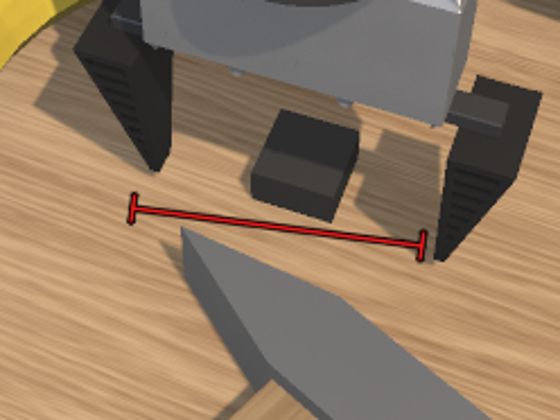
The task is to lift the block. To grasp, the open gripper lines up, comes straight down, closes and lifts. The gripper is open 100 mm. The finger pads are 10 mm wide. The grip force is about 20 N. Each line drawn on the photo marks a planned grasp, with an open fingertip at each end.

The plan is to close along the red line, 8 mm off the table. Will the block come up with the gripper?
No
